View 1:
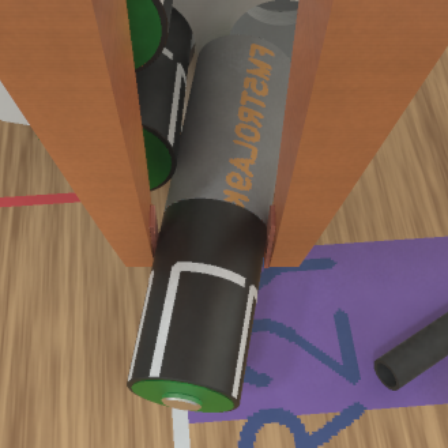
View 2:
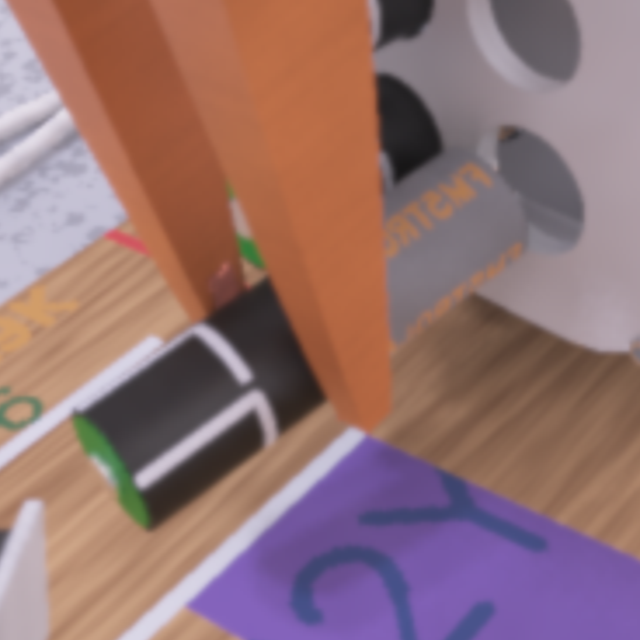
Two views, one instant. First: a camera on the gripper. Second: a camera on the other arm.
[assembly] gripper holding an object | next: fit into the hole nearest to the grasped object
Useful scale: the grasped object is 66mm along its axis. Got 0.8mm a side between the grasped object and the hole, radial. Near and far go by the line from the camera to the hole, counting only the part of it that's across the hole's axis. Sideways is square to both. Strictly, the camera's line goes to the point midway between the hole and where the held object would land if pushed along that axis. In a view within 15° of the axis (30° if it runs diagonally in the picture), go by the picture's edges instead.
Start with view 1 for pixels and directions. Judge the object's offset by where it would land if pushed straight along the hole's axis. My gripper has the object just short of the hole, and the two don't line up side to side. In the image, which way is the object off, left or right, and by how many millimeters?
Left, 6.6 mm

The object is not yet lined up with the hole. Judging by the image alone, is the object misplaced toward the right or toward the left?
Toward the left

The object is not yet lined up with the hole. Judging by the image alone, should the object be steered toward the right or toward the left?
Toward the right

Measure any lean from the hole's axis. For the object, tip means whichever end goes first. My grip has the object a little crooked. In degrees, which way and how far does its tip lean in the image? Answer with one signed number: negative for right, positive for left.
-6°

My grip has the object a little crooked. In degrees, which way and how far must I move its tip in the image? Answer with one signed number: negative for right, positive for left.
6°

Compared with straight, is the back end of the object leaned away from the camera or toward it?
Away from the camera

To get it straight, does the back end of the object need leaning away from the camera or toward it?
Toward the camera

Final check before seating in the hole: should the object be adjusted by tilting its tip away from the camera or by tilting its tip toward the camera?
It should be adjusted by tilting its tip 10° away from the camera.

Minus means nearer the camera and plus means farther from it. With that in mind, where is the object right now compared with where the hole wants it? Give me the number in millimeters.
+3.3 mm
